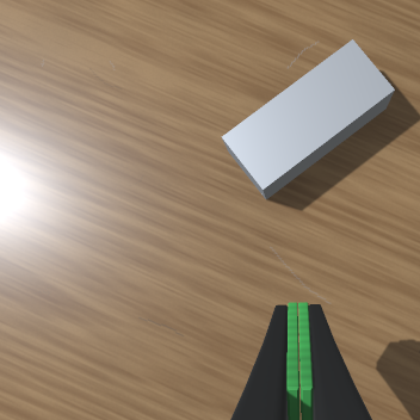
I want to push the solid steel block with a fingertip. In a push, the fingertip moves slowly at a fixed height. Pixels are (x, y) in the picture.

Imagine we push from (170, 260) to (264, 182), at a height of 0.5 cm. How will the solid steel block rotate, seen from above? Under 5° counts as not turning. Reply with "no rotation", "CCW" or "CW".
no rotation
